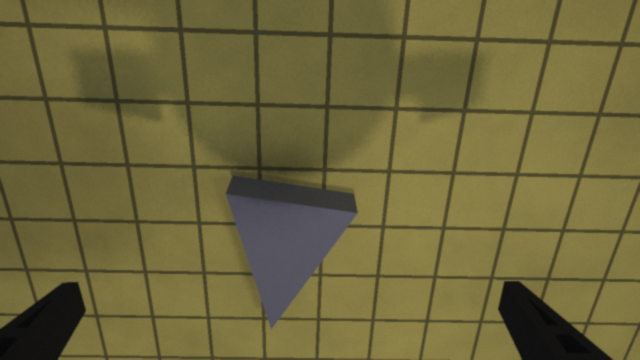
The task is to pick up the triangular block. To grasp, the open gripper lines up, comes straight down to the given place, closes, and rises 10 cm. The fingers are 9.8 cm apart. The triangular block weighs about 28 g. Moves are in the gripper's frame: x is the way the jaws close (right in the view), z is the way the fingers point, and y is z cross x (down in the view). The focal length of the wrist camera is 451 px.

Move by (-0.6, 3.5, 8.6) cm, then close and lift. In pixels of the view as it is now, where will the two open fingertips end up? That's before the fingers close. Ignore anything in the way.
(176, 229) and (398, 229)

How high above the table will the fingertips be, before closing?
0.7 cm

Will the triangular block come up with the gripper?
Yes

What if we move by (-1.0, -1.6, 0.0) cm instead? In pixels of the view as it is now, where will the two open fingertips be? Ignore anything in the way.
(18, 239) and (467, 238)
